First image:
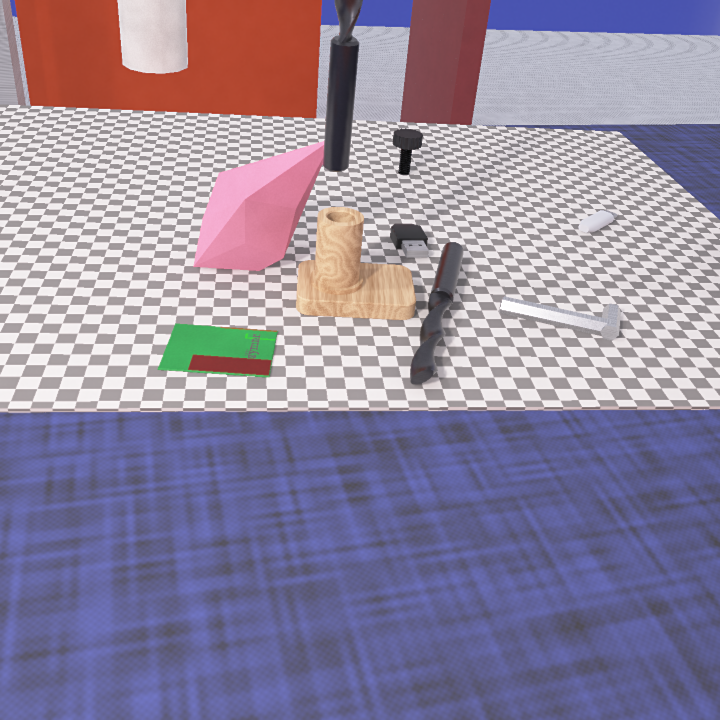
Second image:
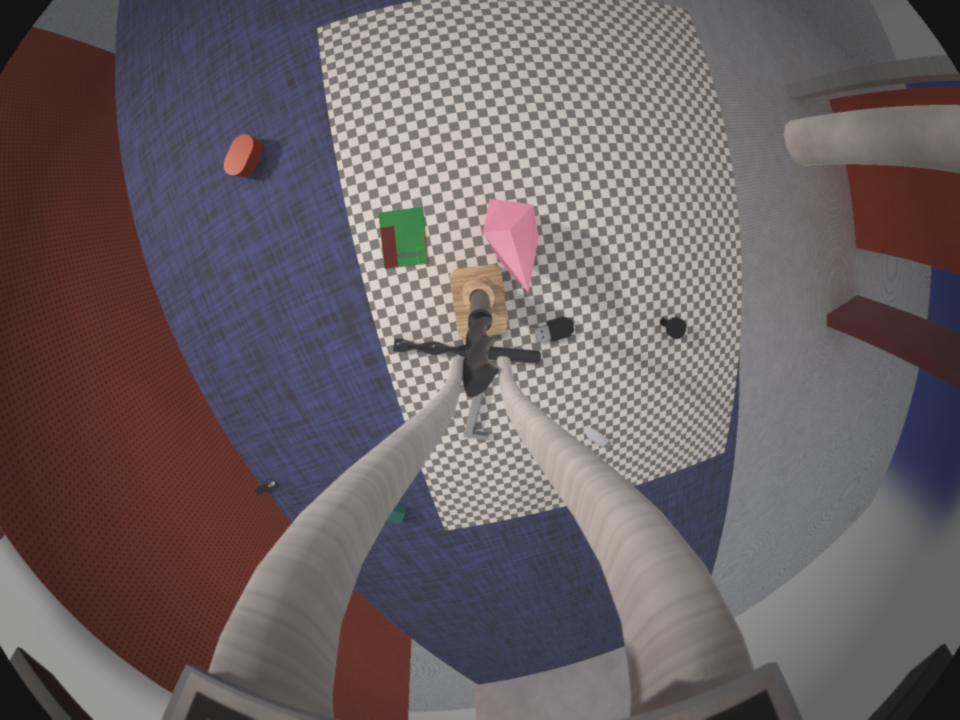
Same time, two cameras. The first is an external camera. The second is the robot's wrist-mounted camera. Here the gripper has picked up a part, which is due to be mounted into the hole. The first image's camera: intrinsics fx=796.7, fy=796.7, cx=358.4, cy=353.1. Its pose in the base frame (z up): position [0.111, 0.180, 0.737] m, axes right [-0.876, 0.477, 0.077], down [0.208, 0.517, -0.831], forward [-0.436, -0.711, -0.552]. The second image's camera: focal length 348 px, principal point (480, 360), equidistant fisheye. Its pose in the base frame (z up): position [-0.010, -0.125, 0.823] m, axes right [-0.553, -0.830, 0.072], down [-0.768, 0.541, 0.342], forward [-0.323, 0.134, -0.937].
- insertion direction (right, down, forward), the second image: [-0.07, -0.34, 0.94]
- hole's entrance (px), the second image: (479, 298)
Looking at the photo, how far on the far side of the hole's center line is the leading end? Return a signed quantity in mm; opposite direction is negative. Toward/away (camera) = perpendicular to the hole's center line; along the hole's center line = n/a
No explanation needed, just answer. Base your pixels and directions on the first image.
-0.6
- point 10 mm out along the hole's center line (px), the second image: (480, 301)
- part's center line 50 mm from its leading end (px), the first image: (344, 51)
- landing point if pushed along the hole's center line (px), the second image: (477, 293)
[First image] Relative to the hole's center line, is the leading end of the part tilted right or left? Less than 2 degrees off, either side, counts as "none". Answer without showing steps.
none
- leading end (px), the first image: (335, 167)
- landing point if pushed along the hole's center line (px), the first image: (332, 216)
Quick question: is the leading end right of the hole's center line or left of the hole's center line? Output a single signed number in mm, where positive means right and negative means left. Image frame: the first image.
-3.9
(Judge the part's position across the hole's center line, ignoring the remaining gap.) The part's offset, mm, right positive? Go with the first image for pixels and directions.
-3.9 mm
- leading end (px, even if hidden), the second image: (480, 298)
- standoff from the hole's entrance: 23.0 mm
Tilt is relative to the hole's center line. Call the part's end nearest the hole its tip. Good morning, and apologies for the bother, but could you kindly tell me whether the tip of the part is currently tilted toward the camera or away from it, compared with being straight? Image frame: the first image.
Away
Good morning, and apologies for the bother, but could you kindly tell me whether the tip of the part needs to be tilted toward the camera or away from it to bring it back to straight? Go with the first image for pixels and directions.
Toward
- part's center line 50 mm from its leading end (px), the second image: (480, 318)
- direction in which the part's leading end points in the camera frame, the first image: [-0.09, 0.79, 0.61]
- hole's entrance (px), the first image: (340, 216)
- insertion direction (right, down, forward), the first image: [-0.08, 0.83, 0.55]
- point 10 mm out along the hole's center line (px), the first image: (342, 195)
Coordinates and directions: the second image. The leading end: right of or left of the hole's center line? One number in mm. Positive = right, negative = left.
-0.9
